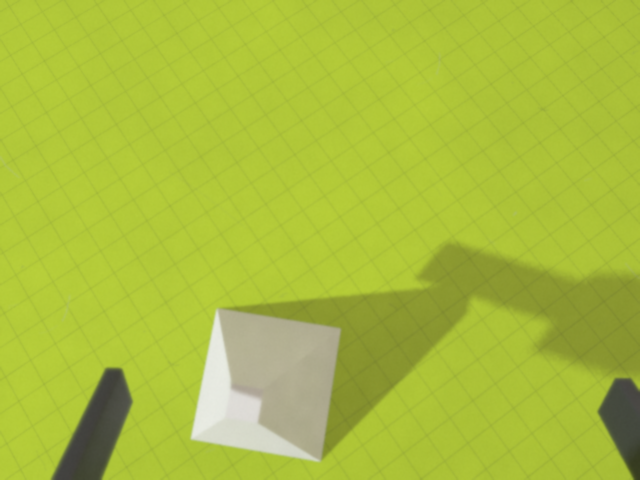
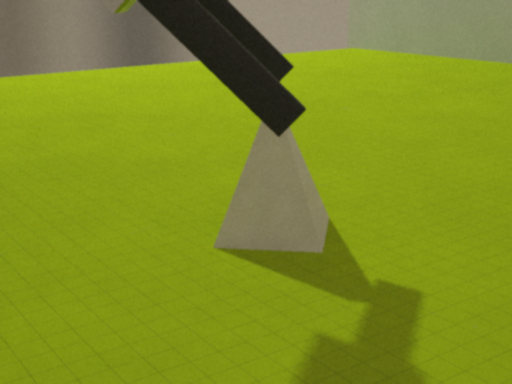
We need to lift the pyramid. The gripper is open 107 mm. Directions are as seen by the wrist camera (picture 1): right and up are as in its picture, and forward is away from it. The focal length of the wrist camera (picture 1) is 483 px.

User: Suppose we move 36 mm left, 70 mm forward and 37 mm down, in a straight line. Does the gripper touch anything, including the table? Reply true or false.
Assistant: true

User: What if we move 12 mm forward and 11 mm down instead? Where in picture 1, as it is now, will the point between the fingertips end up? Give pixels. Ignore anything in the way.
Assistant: [361, 420]

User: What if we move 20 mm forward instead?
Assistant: [358, 366]

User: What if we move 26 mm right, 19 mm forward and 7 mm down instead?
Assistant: [457, 392]

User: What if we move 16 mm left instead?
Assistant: [294, 390]

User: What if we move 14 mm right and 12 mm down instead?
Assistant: [427, 442]

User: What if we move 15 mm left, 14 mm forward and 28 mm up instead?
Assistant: [301, 263]
